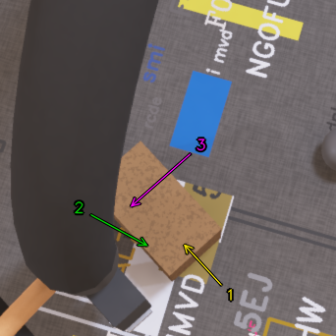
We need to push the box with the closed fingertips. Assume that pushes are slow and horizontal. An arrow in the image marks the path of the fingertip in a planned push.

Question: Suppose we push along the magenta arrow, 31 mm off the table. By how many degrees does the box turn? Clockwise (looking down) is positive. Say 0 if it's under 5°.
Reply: -32
